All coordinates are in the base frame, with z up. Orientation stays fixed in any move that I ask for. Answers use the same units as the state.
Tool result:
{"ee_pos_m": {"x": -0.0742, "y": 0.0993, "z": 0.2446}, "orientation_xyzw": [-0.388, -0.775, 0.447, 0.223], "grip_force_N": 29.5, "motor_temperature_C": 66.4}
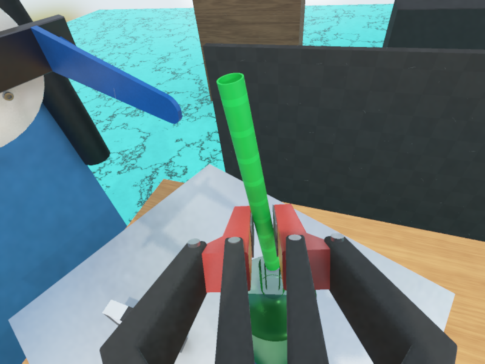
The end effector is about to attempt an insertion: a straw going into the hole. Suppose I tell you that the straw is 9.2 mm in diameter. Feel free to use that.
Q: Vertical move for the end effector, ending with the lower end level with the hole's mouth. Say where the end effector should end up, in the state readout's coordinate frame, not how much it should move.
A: {"x": -0.0742, "y": 0.0993, "z": 0.2439}
